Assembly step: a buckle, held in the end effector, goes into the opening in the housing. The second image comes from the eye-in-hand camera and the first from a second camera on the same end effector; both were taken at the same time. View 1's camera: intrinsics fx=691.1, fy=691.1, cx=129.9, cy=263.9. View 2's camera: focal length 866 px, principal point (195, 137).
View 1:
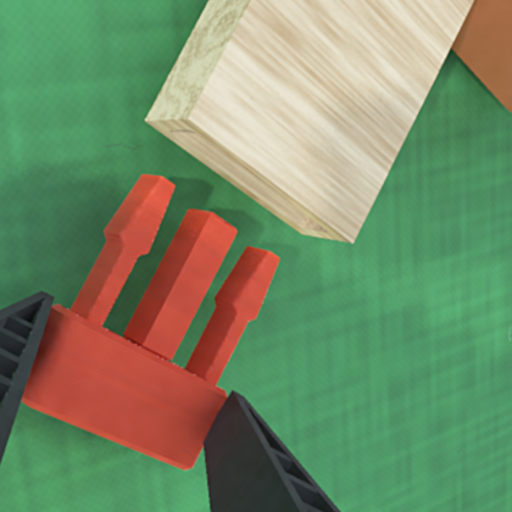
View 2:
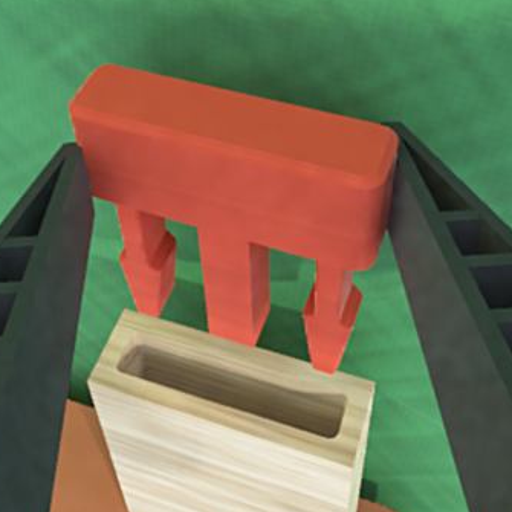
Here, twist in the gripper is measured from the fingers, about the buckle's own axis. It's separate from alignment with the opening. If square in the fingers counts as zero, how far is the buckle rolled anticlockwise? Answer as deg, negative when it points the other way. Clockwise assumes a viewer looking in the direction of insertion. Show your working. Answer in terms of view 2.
Across its leading end, its midline runs from (146, 293) to (341, 354)
Square in the fingers, that would run from (136, 328) to (344, 317)
So it's rolled about 24° clockwise
Final answer: -24
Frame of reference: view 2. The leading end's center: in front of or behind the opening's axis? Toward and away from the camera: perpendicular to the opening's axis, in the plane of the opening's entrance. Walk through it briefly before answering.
View 2: leading end at (240, 322), opening at (229, 381)
View 1: leading end at (213, 218), opening at (252, 183)
Let g be the gap along the axis, d the offset away from view 2's camera, and s the offset to the right in view 2
s ≈ 2.4 mm
In view 2 it looks 8.5 mm out along the axis: 0.49 g + 0.87 d - 0.02 s = 8.5
In view 1 it looks 8.7 mm out along the axis: 0.97 g + 0.26 d - 0.05 s = 8.7
Solving: g = 7.6 mm, d = 5.5 mm
Final answer: Behind
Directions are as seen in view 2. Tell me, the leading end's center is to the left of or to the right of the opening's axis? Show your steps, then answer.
Leading end at (240, 322), opening at (229, 381)
Gap along the axis ≈ 7.7 mm
Pushed straight in, it lands at (242, 349)
Its miss has a component of 15.2 px to the right
Scale that way ≈ 6.34 px/mm
Offset = 15.2 / 6.34 = 2.4 mm
Final answer: Right
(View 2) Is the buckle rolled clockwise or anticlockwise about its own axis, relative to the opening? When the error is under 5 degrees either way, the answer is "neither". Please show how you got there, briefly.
Across its leading end, its midline runs from (146, 293) to (341, 354)
Matched to the opening, that would run from (145, 295) to (342, 352)
So it's rolled about 2° clockwise
Final answer: neither
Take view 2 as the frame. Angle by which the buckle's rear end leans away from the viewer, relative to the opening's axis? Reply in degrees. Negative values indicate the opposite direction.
0
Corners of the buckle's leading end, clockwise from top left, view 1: (140, 173), (161, 176), (281, 259), (257, 253)
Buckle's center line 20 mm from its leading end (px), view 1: (164, 313)
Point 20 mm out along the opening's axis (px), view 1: (201, 282)
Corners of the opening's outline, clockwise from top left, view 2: (134, 329), (349, 394), (336, 441), (113, 370)
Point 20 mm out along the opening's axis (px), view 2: (222, 309)
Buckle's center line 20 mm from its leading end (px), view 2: (234, 242)
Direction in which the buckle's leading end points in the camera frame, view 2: [0.07, 0.70, 0.71]
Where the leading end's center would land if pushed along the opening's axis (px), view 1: (232, 182)
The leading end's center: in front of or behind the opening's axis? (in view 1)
Behind
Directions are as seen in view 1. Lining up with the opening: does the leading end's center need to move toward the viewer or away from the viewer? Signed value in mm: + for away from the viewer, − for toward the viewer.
-5.0
